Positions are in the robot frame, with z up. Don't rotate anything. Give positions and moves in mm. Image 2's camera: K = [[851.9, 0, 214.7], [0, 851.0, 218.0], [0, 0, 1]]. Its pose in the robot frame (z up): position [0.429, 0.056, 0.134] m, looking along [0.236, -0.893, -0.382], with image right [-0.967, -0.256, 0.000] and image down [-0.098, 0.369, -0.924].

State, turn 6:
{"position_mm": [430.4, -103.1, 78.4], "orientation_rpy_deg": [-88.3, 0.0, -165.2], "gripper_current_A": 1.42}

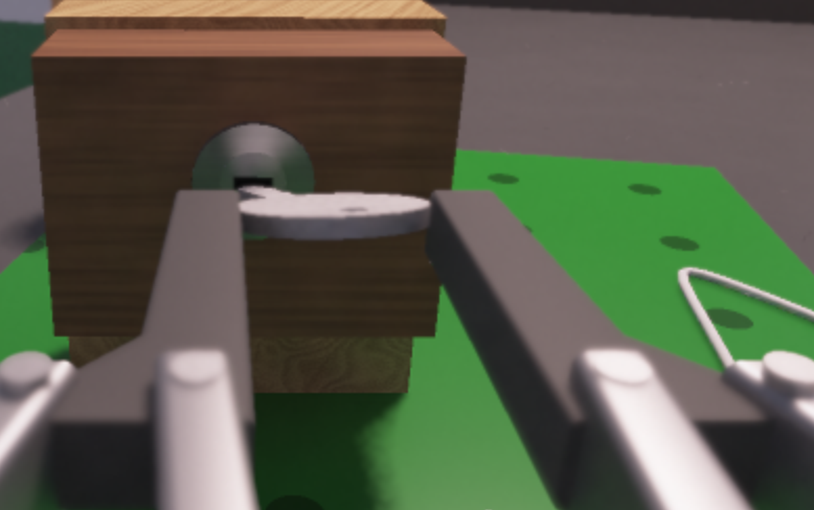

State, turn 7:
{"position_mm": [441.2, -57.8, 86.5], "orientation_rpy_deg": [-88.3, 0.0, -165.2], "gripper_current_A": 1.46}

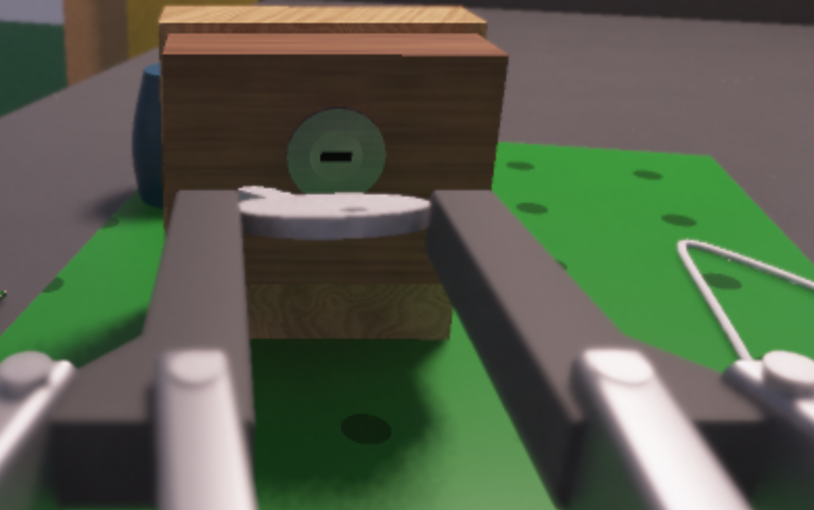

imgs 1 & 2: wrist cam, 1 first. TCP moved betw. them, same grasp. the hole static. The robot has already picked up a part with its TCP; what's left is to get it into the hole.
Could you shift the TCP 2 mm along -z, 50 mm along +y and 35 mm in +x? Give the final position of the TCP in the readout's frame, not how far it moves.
[476.2, -7.8, 84.5]

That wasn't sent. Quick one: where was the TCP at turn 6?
[430.4, -103.1, 78.4]
